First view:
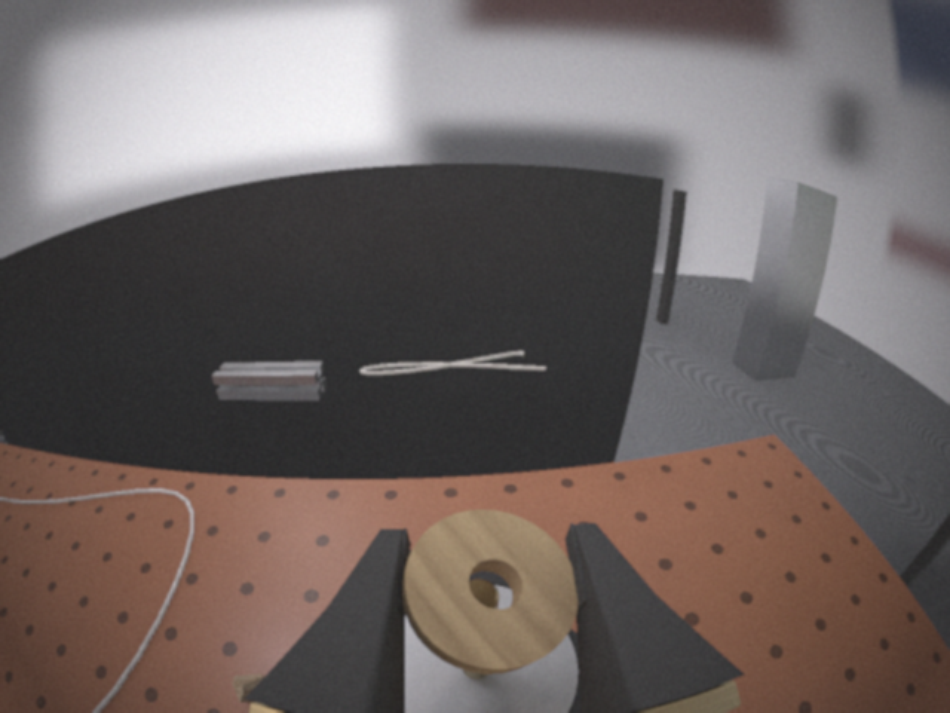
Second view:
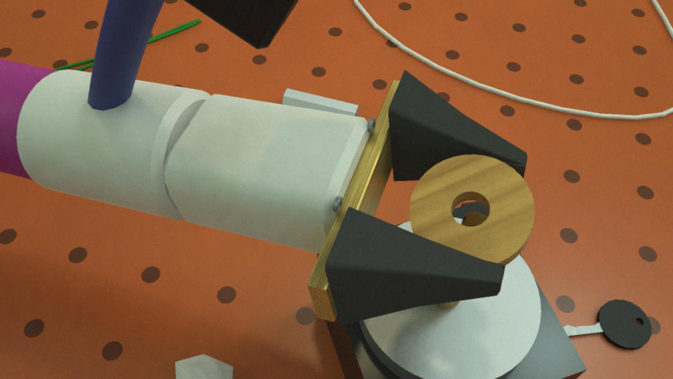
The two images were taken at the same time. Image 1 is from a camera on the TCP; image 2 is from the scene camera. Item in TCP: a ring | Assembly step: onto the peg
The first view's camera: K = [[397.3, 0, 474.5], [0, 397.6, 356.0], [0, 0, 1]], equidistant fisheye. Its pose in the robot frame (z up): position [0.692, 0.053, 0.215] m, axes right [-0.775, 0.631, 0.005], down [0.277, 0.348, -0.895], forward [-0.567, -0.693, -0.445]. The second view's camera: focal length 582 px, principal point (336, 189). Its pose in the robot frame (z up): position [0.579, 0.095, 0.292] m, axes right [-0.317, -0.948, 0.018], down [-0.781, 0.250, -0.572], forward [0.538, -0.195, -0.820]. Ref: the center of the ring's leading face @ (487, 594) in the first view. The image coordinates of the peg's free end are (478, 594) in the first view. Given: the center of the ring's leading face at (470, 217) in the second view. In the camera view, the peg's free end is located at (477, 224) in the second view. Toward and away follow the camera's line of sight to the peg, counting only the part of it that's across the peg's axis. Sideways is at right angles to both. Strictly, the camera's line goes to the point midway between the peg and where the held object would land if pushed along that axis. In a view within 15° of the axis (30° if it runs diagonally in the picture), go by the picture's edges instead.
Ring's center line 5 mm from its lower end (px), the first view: (493, 587)
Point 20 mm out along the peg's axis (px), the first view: (479, 548)
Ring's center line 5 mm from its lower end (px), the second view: (470, 211)
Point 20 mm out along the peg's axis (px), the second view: (491, 190)
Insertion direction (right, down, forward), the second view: [-0.02, 0.57, 0.82]
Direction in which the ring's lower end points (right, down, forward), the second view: [0.21, 0.41, 0.89]
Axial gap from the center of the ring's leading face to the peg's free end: 5.5 mm
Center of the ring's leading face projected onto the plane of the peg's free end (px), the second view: (467, 226)
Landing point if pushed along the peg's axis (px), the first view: (486, 605)
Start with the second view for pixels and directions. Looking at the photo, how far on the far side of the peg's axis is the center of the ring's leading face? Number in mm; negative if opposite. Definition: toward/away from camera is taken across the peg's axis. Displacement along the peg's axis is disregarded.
-2.2
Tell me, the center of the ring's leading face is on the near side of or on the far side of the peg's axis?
Near side
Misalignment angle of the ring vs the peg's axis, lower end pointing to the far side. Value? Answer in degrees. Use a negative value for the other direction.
+15
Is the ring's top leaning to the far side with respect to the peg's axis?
No
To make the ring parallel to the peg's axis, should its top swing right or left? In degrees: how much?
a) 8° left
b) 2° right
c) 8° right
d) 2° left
c
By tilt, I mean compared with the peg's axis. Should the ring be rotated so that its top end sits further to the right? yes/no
yes
